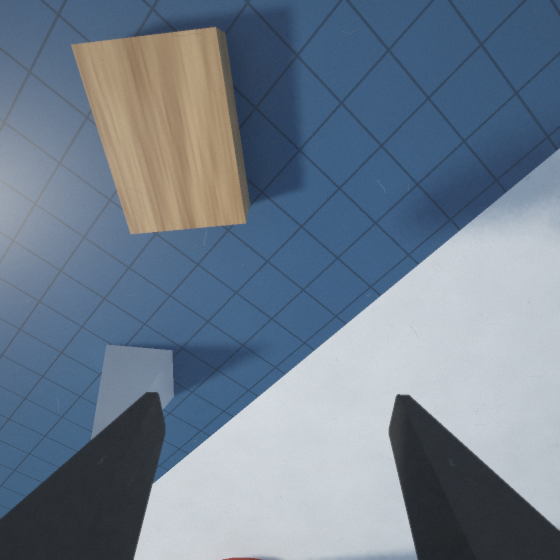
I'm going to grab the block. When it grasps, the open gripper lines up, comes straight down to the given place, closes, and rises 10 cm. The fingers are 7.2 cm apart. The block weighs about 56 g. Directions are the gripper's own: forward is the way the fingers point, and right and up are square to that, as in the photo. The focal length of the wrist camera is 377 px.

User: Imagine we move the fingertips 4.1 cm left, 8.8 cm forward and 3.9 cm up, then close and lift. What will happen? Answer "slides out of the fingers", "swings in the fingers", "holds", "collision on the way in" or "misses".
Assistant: holds

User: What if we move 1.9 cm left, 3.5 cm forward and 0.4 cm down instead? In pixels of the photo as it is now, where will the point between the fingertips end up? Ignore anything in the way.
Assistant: (231, 349)

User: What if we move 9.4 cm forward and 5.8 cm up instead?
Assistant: (279, 158)

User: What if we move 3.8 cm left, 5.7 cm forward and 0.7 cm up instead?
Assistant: (190, 295)

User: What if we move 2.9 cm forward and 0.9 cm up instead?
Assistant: (278, 332)
